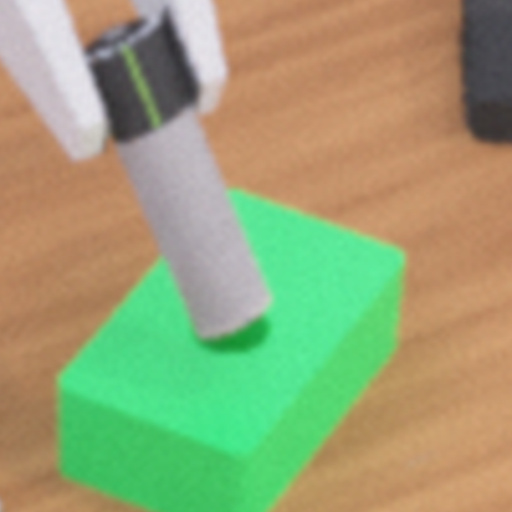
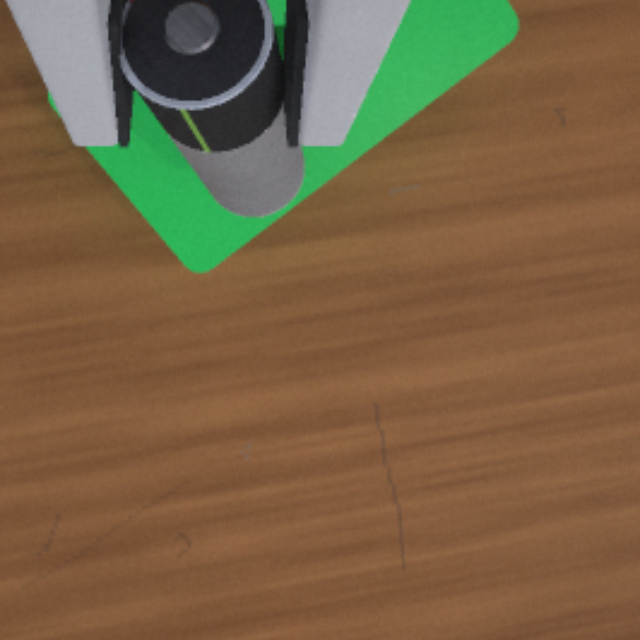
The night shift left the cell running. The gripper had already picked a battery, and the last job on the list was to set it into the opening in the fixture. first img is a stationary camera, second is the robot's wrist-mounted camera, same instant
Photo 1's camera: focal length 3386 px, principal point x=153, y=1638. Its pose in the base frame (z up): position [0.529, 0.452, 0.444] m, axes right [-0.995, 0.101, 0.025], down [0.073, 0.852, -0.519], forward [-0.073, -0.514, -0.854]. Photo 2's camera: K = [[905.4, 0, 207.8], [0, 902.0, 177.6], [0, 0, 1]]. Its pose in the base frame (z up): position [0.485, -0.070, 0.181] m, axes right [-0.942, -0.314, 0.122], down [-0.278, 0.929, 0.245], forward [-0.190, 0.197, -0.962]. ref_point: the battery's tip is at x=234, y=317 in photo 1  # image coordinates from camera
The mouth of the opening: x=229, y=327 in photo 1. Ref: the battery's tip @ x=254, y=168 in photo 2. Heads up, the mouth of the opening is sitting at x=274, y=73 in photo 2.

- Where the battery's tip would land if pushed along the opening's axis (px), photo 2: x=241, y=150
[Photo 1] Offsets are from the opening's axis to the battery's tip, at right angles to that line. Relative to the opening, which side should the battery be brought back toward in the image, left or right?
Left
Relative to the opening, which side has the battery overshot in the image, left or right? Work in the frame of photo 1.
Right
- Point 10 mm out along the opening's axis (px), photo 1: x=231, y=279
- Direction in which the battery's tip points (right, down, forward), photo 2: [0.16, 0.23, 0.96]
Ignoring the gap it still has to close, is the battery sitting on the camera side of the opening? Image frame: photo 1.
Yes
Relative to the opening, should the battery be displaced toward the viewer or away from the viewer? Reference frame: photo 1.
Away from the viewer
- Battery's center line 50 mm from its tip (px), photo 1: x=115, y=36
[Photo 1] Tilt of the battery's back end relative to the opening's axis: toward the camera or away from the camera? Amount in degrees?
Away, 19°
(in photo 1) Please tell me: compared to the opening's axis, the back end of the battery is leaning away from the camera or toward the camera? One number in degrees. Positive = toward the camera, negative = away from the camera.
-19
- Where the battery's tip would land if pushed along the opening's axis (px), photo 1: x=231, y=374
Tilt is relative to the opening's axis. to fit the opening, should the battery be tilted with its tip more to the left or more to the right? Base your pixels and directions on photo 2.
left
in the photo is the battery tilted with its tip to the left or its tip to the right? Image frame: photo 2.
right
